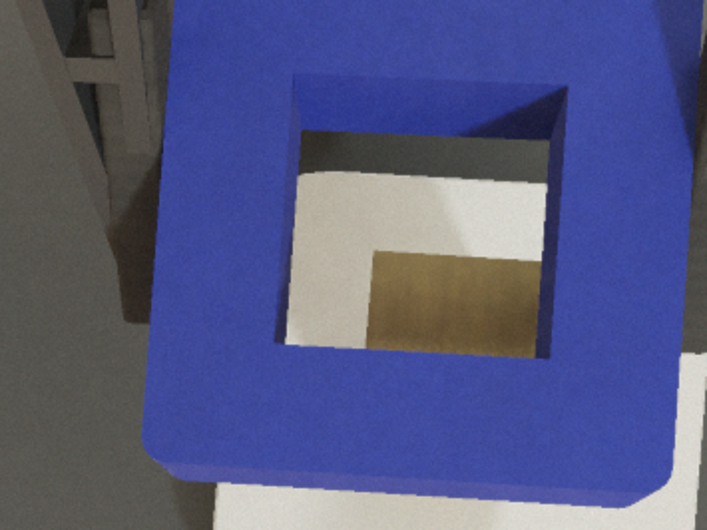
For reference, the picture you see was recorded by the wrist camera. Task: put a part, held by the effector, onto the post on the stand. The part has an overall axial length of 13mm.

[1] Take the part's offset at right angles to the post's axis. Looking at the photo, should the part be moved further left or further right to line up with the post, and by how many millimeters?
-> Further right, 4.0 mm

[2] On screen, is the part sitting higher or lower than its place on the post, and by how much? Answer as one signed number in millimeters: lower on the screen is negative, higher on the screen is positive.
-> +5.1 mm

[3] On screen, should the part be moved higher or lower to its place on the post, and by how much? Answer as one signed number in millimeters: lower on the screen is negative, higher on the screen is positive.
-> -5.1 mm

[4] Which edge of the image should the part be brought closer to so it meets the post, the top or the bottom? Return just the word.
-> bottom
